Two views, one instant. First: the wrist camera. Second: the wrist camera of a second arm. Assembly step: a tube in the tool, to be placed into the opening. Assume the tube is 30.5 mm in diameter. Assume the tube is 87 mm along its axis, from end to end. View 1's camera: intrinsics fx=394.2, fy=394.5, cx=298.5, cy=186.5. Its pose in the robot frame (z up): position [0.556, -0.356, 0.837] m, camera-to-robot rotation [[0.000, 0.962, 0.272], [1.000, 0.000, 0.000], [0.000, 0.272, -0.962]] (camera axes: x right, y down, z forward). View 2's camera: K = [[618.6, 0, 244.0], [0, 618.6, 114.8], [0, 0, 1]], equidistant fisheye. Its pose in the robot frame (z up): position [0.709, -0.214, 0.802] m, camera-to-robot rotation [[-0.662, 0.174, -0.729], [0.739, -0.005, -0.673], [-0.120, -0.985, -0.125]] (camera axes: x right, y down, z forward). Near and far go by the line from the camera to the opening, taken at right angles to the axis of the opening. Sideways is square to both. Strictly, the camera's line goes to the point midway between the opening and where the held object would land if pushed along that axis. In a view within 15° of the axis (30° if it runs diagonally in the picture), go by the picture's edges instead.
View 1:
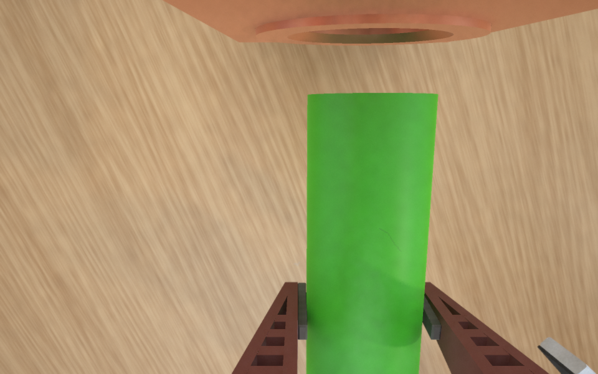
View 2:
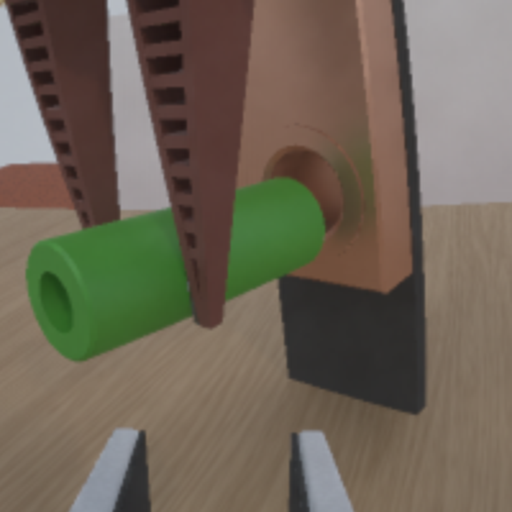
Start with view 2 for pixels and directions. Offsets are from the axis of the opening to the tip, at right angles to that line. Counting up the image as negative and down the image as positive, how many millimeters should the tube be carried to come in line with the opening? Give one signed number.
-6 mm

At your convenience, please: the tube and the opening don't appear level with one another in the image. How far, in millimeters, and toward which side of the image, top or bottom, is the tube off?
Toward the bottom, 6 mm
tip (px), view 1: [370, 94]
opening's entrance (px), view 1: [367, 37]
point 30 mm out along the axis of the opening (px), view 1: [361, 171]
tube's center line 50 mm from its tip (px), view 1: [363, 288]
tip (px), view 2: [286, 223]
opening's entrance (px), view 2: [301, 194]
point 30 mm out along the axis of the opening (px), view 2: [243, 221]
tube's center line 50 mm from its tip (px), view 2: [171, 264]
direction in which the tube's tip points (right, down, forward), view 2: [0.67, -0.10, 0.74]
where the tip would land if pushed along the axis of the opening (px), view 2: [308, 212]
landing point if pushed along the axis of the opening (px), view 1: [373, 39]

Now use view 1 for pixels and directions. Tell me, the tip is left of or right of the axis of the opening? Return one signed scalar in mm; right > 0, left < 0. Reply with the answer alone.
1
